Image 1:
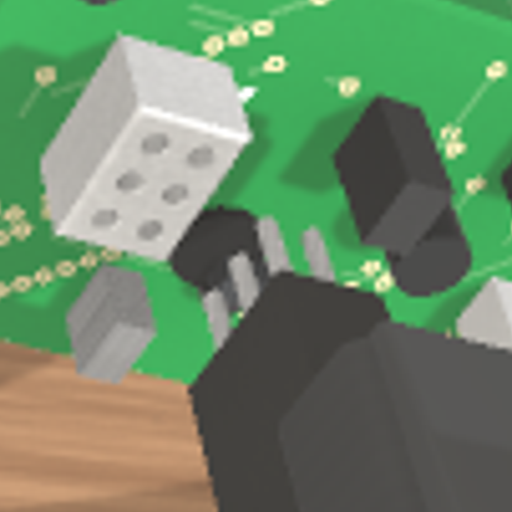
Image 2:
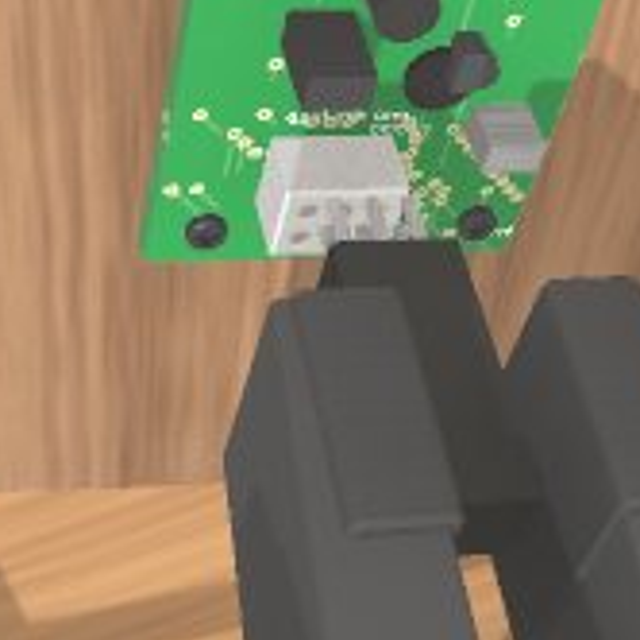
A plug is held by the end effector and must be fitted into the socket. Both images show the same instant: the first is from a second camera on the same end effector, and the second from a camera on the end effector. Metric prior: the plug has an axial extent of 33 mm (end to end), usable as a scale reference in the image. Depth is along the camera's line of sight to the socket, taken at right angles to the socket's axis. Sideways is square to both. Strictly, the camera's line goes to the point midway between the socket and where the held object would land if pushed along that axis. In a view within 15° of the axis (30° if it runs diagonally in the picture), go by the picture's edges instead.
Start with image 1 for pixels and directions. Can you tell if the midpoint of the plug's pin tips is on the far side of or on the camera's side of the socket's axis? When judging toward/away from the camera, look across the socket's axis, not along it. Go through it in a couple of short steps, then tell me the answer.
Image 1: tip at (261, 267), socket at (153, 190)
Image 2: tip at (366, 215), socket at (340, 224)
Let g be the gap along the axis, d the offset away from image 1's camera, and s the offset to the right in image 1
s ≈ 5.5 mm
In image 1 it looks 6.7 mm out along the axis: 0.72 g + 0.7 d - 0.02 s = 6.7
In image 2 it looks 2.5 mm across the axis (right is positive): 0.96 d - 0.29 s = 2.5
Solving: g = 5.3 mm, d = 4.3 mm
Final answer: far side
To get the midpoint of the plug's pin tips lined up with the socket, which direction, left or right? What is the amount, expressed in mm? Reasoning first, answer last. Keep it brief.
Tip at (261, 267), socket at (153, 190)
Gap along the axis ≈ 5.3 mm
Pushed straight in, it lands at (244, 210)
Its miss has a component of 82.4 px right
Scale that way ≈ 14.91 px/mm
Offset = 82.4 / 14.91 = 5.5 mm
Final answer: left, 5.5 mm
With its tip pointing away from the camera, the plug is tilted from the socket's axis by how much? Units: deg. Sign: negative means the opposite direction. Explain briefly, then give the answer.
If it were straight, the plug would be seen about 48° from end-on
It's seen about 49° from end-on
Its tail end leans 49 - 48 = 1° away from the camera, so its tip points towards the camera
Final answer: -1
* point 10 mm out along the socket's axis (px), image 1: (182, 301)
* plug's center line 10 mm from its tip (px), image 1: (296, 382)
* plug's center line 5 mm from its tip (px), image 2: (379, 257)
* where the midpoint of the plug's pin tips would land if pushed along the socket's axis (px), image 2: (352, 172)
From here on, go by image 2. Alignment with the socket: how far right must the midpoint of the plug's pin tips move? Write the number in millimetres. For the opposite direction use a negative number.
-2.6
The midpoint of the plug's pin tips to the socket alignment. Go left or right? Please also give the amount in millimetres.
left, 2.6 mm
